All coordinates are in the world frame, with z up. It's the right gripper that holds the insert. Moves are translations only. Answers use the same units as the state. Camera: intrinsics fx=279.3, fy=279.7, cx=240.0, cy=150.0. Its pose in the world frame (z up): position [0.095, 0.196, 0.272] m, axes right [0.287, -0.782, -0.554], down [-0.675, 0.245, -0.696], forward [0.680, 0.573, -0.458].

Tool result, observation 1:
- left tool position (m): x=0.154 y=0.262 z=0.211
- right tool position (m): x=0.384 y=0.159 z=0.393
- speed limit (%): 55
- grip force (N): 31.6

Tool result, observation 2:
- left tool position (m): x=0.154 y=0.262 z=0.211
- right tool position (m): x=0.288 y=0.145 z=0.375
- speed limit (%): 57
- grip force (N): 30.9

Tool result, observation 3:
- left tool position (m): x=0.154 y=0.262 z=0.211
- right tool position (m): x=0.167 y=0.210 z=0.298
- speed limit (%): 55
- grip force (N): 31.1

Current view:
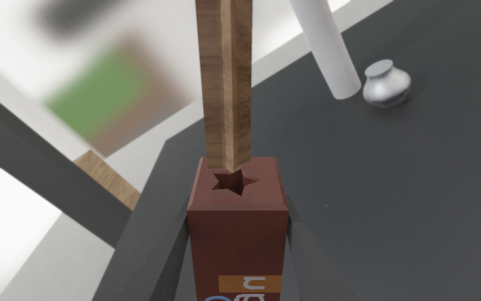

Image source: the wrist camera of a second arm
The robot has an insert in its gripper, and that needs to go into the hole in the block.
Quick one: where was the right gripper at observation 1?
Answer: x=0.384 y=0.159 z=0.393
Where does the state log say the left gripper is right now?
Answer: x=0.154 y=0.262 z=0.211
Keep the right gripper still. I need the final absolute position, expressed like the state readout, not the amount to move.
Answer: x=0.167 y=0.210 z=0.298
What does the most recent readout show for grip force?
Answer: 31.1 N
